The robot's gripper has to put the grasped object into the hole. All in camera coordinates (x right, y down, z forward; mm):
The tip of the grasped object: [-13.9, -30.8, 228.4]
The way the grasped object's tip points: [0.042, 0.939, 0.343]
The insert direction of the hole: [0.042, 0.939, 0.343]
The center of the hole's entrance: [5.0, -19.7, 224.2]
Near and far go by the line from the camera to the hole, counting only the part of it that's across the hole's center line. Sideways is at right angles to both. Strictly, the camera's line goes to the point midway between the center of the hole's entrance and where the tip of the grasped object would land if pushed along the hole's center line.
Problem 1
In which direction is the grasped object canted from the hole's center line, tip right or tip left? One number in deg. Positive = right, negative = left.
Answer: 0
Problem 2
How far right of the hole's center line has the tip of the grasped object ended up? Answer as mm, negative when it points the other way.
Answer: -18.2
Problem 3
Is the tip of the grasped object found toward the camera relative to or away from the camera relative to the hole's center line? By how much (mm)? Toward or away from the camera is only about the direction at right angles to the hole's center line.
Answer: Away, 8.3 mm
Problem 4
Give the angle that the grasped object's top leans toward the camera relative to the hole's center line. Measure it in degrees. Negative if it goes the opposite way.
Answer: 0
